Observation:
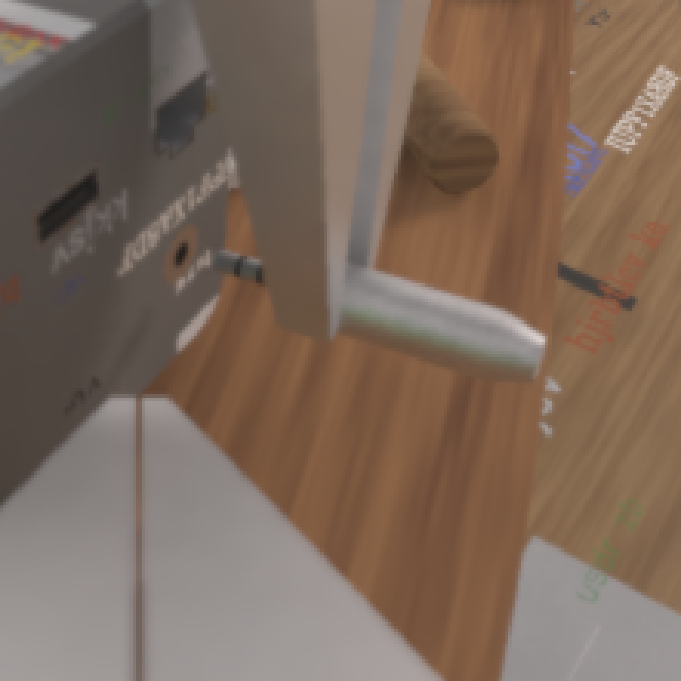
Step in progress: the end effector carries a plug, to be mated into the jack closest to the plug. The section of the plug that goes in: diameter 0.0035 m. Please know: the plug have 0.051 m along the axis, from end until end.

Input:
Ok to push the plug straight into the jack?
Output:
Not yet. Tilt the plug's tail end 5.3° down in the image, pivoting on its leading end. Move the plug 1.4 mm down in the image and 0.7 mm towards the camera. Then guide it straight in.
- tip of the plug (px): (215, 258)
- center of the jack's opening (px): (180, 254)
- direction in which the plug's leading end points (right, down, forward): [-0.86, -0.31, 0.41]
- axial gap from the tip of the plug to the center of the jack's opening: 5.3 mm
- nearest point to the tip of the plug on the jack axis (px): (210, 266)
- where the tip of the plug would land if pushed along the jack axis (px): (185, 246)
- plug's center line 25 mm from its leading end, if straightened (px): (361, 320)
